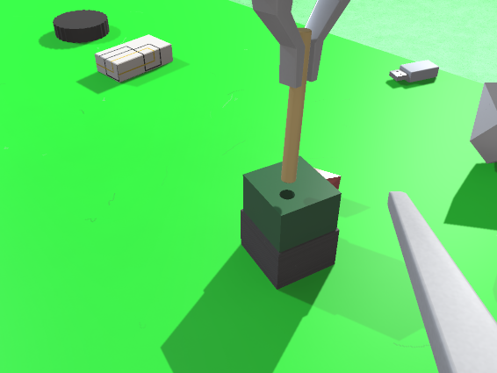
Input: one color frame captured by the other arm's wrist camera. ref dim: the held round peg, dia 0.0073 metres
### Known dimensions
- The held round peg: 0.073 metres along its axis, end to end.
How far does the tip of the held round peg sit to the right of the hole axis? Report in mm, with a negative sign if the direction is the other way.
0

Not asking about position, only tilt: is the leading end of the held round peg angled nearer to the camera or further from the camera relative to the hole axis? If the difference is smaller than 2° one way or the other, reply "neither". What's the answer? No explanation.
Nearer

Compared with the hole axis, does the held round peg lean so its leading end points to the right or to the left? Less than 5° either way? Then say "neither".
neither

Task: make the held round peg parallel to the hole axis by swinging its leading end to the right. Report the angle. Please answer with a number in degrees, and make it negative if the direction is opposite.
2
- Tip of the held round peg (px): (288, 179)
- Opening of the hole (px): (287, 194)
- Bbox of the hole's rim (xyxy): [279, 189, 294, 199]
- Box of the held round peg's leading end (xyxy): [280, 176, 295, 183]
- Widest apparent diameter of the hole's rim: 16 px
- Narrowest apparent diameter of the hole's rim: 10 px
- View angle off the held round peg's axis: 61°
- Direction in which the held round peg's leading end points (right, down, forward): [-0.07, 0.87, 0.48]
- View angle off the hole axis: 51°
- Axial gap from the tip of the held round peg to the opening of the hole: 9 mm
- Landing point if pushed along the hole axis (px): (287, 194)
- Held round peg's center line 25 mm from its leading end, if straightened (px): (290, 136)
